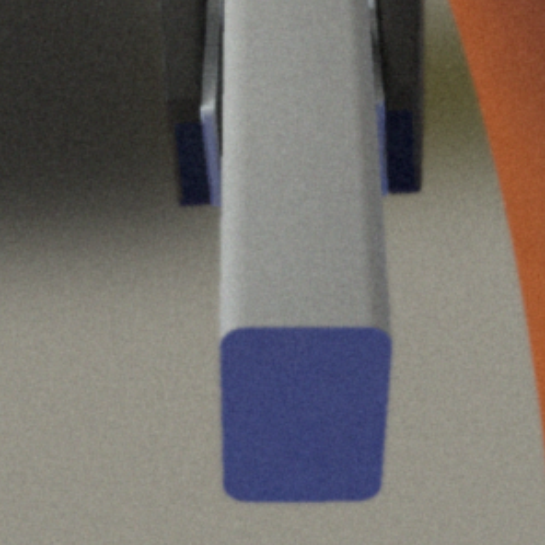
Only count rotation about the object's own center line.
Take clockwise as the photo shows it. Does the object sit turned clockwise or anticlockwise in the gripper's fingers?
clockwise
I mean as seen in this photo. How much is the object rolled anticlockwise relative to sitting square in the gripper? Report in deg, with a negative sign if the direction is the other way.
-4
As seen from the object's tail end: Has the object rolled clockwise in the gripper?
no
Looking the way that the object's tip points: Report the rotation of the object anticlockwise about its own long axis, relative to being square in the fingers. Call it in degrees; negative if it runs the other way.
+4
